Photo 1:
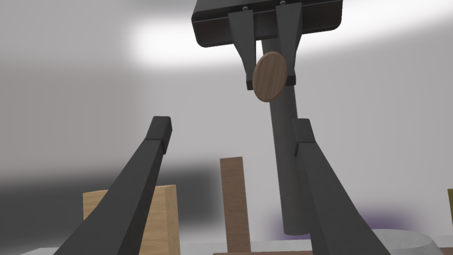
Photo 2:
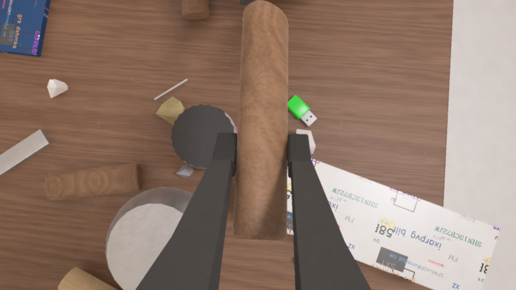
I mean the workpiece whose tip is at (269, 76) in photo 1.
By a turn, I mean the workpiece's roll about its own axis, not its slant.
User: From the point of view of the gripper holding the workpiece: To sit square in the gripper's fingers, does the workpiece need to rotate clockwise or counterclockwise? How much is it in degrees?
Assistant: 17° clockwise

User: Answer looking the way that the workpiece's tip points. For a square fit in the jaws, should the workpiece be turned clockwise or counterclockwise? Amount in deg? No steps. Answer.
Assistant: 17° clockwise

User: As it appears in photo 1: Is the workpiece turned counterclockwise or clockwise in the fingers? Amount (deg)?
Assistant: 17° clockwise
